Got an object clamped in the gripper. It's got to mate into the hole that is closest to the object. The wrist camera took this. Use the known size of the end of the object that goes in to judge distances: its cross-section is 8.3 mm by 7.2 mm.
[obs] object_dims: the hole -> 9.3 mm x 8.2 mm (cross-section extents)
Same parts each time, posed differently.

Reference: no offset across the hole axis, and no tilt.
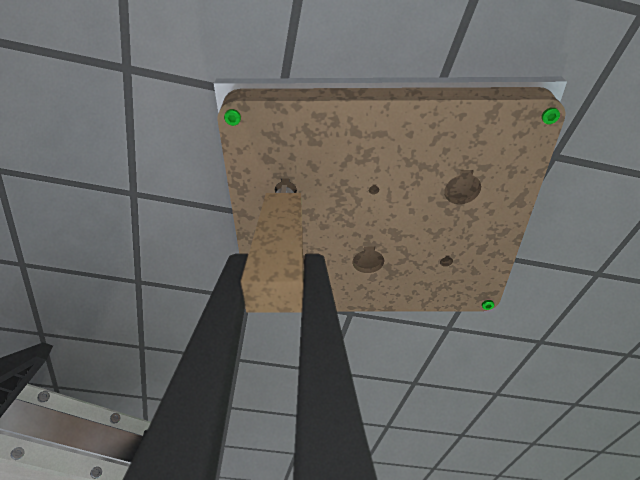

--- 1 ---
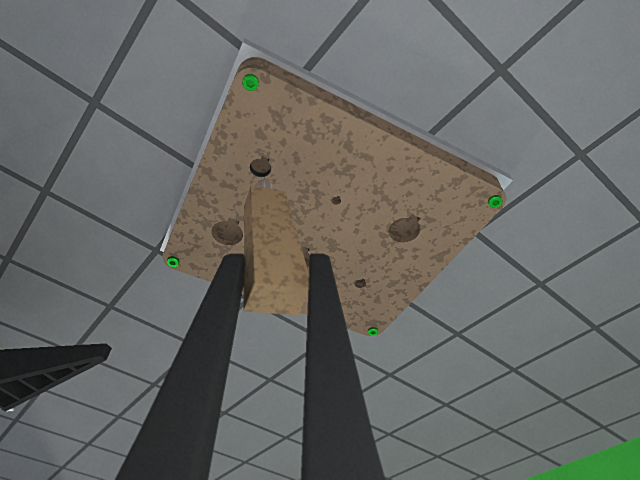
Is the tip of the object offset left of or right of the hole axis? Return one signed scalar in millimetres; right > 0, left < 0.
2.2
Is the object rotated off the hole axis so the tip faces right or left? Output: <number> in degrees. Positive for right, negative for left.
-11
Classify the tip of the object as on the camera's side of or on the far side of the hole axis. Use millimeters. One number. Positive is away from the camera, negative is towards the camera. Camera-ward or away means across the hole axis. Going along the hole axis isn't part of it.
0.1

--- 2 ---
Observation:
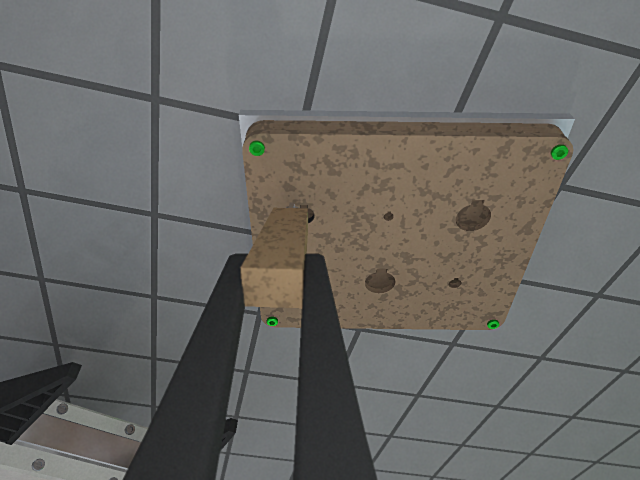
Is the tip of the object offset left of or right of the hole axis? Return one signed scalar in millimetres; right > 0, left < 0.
-4.5
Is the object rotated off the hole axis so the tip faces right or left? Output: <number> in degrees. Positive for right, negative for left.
4
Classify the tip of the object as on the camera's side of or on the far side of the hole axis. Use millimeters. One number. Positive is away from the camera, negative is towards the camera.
-3.2

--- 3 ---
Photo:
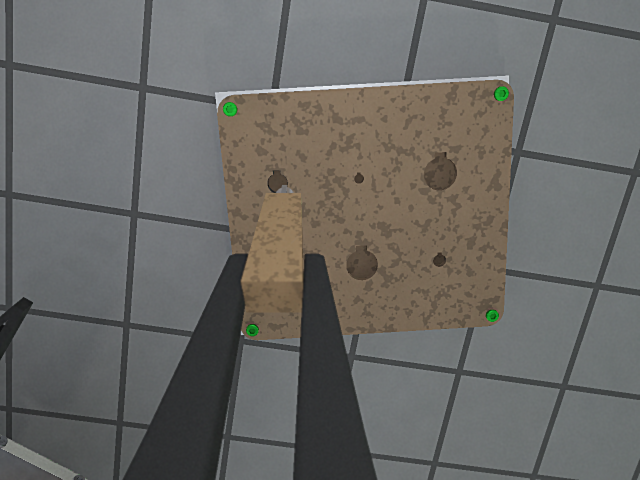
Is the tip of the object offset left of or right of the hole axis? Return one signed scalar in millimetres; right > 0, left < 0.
4.1
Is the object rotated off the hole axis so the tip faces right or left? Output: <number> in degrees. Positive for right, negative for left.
2
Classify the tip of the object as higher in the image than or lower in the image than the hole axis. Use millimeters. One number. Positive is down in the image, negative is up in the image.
1.2

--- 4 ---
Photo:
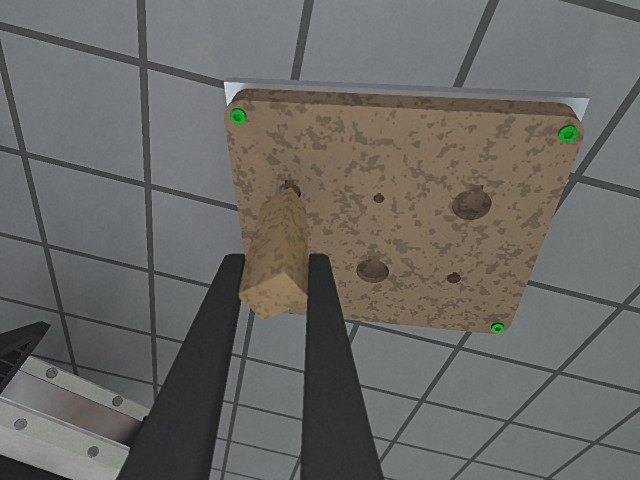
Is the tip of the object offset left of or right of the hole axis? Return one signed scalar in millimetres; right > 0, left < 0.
-1.6
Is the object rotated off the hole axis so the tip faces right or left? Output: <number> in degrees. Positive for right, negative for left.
-7

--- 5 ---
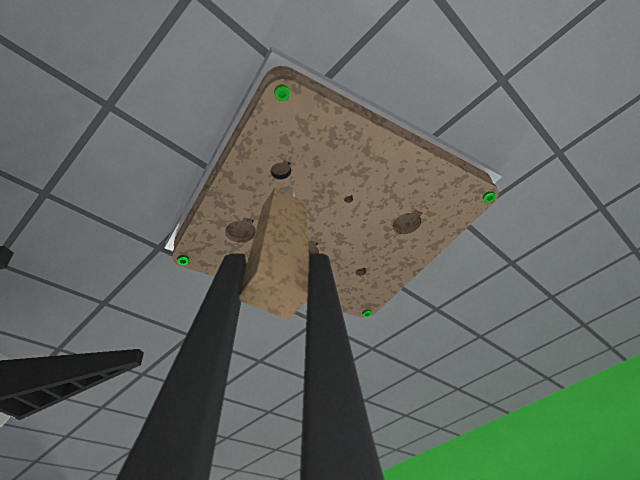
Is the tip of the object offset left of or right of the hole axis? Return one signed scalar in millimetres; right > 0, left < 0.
0.9
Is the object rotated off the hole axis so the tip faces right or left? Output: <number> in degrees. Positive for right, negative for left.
7
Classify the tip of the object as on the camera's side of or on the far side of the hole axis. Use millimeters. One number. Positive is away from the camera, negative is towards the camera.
-1.3

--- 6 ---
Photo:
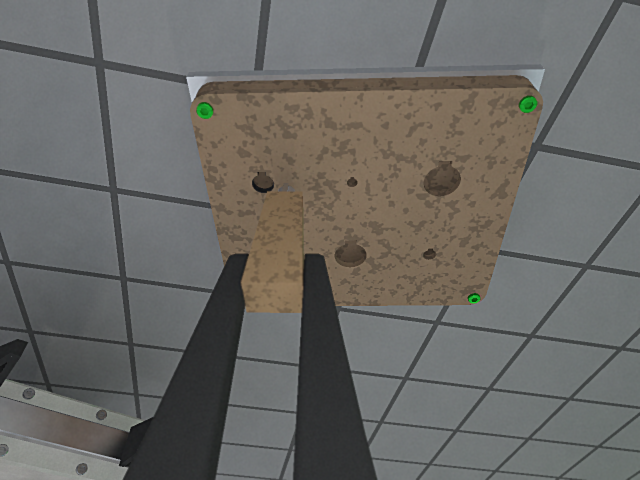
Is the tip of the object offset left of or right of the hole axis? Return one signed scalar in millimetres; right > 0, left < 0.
9.4
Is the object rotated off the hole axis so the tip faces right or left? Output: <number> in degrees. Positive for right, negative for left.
0
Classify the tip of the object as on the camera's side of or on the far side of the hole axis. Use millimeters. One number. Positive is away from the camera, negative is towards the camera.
0.1

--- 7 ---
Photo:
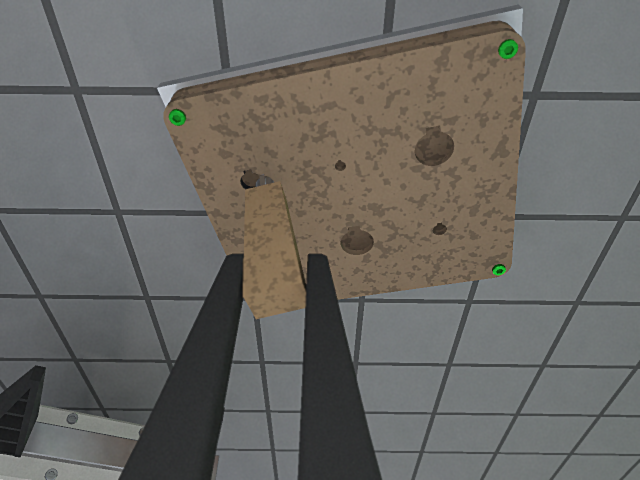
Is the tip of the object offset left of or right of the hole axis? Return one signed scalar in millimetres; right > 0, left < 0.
4.8
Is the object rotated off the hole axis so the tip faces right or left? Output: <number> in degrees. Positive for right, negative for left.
-11
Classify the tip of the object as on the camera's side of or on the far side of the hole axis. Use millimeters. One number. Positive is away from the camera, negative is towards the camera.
-2.1
